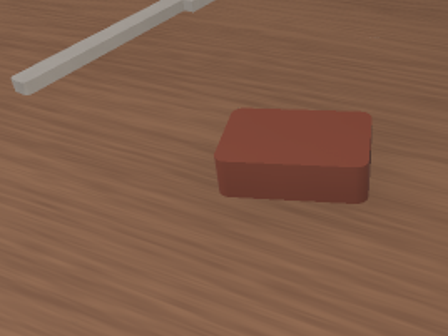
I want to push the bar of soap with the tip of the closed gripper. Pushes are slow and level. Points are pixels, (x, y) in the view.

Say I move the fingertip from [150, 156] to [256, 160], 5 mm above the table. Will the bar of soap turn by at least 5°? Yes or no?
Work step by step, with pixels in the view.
In the view, it goes mostly right.
The center of mass is at [296, 153]. Projected to the push's height, it's at [297, 162].
The push's line passes through the center of mass.
Pushing right, through the center of mass, slides it with almost no turn.
Answer: No
